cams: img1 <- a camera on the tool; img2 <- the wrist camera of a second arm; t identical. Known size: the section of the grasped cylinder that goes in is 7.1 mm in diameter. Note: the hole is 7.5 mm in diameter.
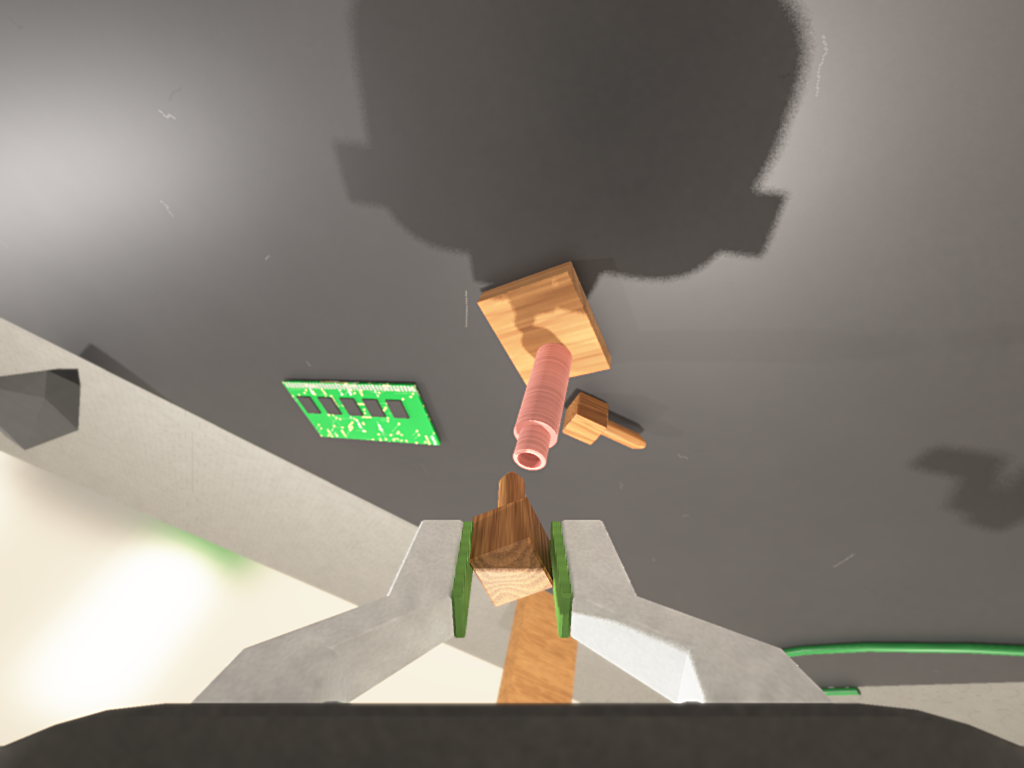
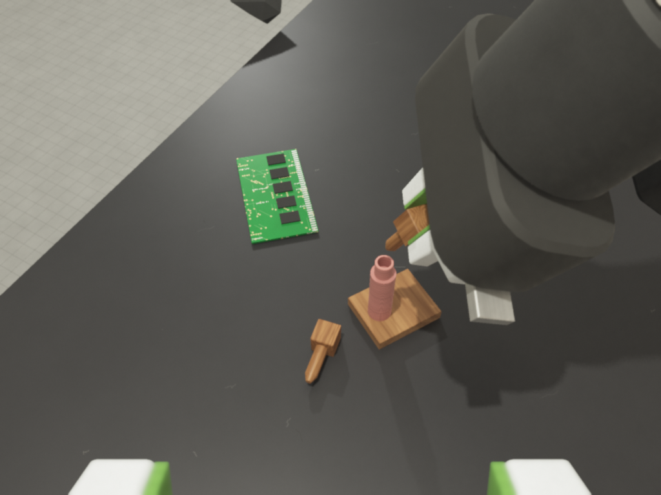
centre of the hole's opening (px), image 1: (529, 460)
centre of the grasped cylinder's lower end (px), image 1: (511, 476)
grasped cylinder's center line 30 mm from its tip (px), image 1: (511, 552)
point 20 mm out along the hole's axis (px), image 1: (514, 520)
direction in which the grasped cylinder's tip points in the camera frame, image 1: [0.00, -0.34, 0.94]
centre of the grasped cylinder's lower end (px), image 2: (387, 248)
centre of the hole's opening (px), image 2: (384, 262)
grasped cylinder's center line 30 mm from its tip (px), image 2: (417, 224)
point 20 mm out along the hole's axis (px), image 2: (386, 239)
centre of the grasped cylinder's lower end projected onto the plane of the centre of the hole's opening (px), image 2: (387, 256)
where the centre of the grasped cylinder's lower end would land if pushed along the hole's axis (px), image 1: (517, 454)
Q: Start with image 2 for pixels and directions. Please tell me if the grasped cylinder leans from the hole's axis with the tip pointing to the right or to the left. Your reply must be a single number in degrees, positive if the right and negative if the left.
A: -25.4
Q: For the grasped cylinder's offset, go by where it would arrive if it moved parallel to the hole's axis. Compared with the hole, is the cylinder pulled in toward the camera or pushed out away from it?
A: Pushed out
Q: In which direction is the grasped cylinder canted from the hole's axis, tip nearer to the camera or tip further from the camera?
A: further
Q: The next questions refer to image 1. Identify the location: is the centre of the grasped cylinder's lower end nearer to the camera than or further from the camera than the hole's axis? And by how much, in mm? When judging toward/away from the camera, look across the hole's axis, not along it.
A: nearer, 1.2 mm
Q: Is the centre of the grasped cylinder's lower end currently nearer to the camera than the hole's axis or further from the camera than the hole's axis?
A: nearer
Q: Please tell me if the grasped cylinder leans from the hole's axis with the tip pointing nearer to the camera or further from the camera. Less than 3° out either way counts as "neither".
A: further
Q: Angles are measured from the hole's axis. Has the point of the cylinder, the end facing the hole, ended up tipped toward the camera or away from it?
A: Away from it
